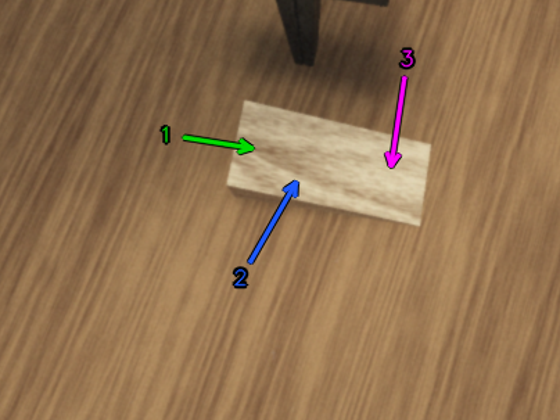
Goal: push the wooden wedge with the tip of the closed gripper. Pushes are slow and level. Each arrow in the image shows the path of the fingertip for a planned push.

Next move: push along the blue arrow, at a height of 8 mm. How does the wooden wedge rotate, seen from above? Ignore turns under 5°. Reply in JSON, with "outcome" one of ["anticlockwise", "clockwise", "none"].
{"outcome": "none"}
